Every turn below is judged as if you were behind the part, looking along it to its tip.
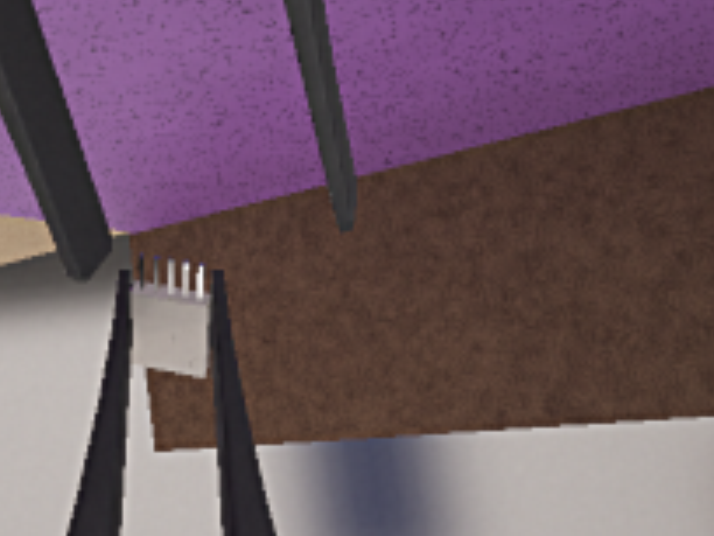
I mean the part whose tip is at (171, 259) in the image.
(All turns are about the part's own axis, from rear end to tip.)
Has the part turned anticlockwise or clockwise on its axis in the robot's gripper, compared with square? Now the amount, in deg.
14.3 degrees anticlockwise
